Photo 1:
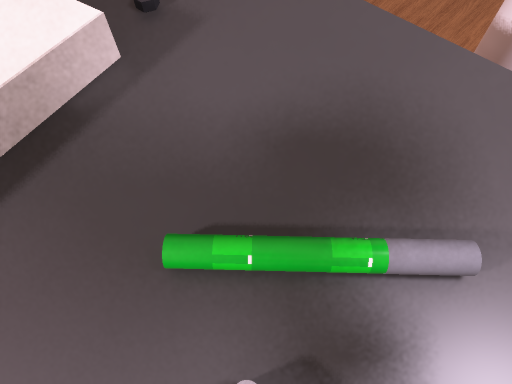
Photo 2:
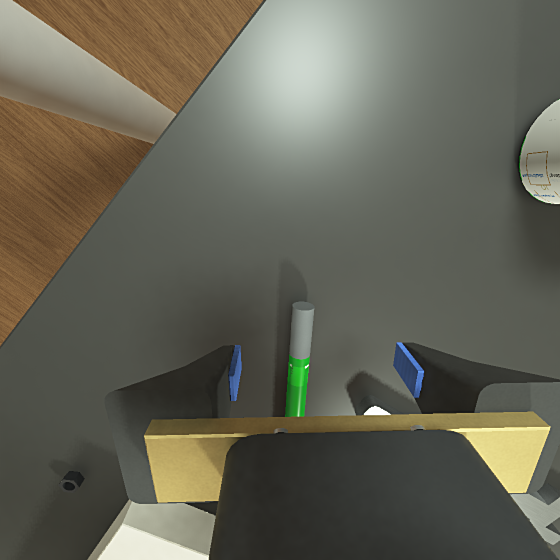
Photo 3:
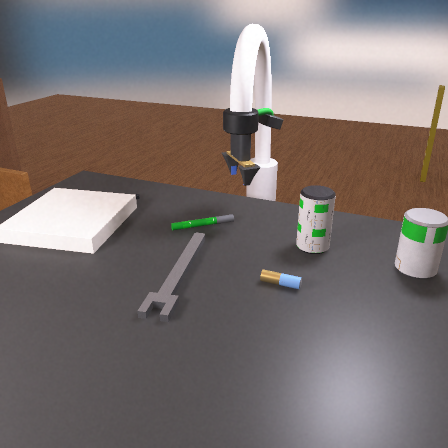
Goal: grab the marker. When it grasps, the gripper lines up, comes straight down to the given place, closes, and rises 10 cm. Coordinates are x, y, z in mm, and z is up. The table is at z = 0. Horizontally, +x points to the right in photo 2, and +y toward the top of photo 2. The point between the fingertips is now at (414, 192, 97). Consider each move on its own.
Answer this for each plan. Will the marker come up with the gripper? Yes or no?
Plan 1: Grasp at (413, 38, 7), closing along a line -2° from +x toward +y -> Yes
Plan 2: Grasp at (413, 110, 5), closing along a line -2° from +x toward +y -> Yes
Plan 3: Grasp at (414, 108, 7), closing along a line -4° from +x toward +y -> Yes
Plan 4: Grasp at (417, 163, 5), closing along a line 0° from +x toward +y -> Yes
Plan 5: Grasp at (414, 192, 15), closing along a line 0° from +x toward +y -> No
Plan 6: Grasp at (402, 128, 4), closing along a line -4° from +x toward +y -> Yes
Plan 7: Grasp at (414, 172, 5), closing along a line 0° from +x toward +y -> Yes
